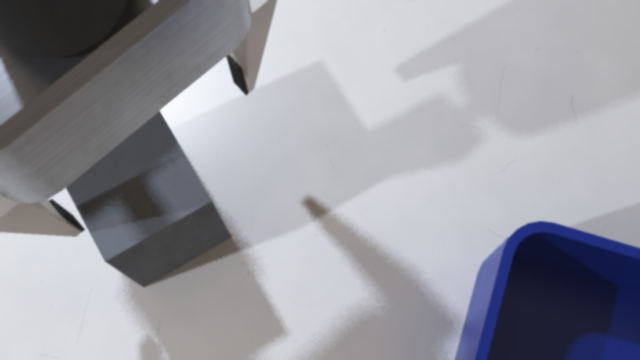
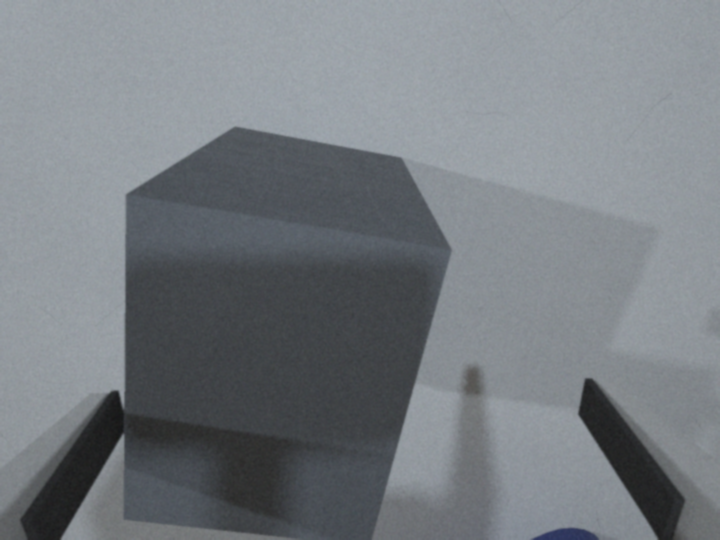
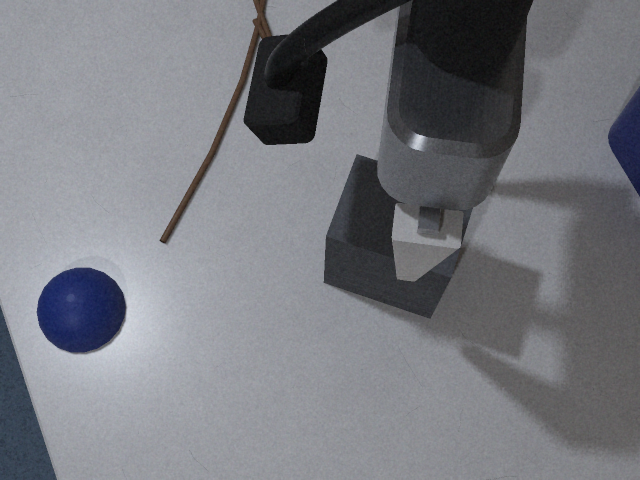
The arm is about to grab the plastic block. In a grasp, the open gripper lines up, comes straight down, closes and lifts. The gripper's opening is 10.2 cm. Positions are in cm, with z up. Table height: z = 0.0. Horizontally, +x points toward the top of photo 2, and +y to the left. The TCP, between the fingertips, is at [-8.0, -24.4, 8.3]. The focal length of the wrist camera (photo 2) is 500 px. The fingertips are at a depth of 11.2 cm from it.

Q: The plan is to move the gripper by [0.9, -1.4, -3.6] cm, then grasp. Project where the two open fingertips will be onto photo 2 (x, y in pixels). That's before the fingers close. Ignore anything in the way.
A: [220, 299] and [578, 290]

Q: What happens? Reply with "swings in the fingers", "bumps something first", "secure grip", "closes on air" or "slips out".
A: bumps something first
